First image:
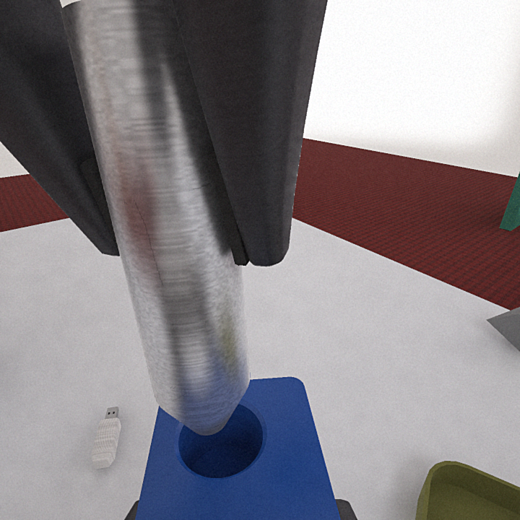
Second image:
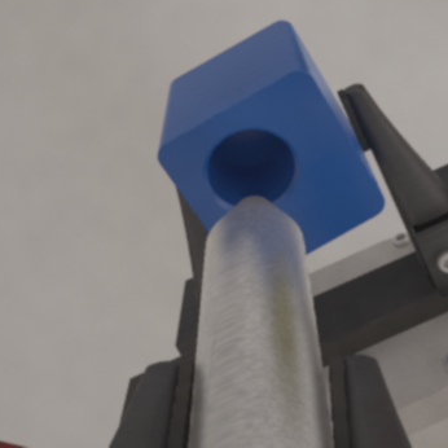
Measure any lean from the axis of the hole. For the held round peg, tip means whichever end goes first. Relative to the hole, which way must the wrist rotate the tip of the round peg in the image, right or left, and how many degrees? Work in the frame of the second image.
Left, 2 degrees

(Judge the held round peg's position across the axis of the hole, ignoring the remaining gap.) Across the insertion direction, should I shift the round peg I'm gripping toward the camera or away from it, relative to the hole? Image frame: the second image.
I should shift it toward the camera.

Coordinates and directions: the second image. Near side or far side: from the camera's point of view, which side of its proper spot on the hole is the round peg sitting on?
Far side
